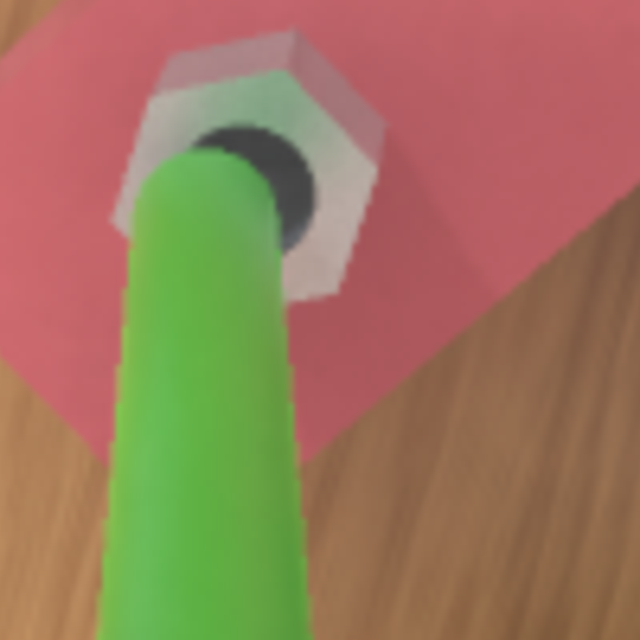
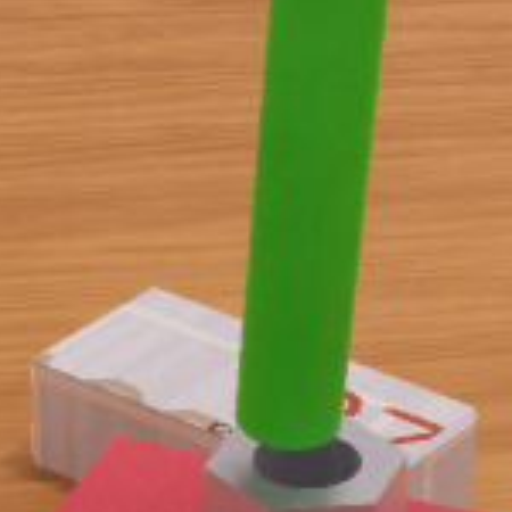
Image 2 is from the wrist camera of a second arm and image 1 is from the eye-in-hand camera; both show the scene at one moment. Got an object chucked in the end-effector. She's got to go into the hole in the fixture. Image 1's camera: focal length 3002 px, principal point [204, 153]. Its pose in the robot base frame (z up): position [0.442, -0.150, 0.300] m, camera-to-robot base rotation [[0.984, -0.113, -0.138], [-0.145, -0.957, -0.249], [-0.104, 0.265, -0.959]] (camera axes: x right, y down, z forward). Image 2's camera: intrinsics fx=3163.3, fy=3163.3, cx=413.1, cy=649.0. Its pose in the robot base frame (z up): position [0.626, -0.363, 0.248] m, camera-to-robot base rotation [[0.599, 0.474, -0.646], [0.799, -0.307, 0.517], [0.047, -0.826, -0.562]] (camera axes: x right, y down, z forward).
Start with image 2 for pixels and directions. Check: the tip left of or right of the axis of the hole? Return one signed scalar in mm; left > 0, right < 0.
2
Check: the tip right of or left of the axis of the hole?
left
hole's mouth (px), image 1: [244, 195]
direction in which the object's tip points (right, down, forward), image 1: [0.00, -0.26, 0.97]
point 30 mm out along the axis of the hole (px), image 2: [316, 177]
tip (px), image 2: [288, 418]
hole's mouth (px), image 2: [306, 460]
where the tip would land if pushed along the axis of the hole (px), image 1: [209, 205]
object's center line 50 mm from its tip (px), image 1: [204, 468]
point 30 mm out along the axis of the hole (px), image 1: [200, 327]
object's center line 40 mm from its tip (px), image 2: [324, 48]
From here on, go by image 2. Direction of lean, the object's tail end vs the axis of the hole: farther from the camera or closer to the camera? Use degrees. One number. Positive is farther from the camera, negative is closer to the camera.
-5
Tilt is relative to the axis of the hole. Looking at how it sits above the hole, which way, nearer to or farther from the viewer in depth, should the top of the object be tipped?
Away from the viewer
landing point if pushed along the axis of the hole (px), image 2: [287, 449]
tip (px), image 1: [204, 219]
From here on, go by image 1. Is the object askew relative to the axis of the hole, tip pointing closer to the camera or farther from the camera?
farther
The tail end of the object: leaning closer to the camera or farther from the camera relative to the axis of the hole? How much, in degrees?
closer, 2°
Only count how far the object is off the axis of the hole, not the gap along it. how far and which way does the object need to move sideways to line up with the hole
2 mm right
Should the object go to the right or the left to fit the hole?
It should go to the right.
